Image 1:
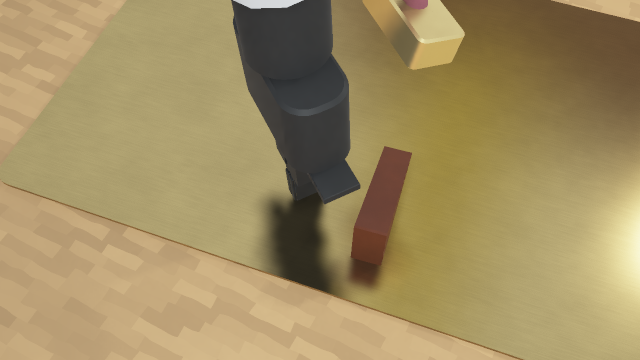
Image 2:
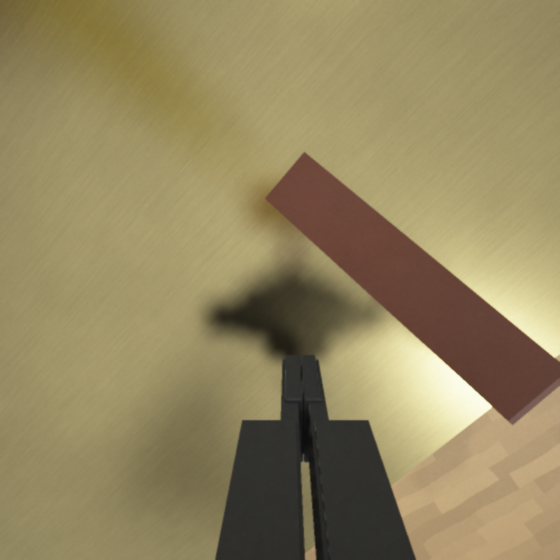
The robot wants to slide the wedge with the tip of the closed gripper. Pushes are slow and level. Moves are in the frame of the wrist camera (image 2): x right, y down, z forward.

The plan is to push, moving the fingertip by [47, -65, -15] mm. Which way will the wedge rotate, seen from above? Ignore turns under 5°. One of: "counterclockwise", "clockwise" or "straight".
clockwise

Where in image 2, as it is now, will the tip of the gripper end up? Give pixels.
[434, 216]

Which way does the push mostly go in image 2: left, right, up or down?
up

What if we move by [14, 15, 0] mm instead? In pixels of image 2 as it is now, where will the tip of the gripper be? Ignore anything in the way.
[335, 419]
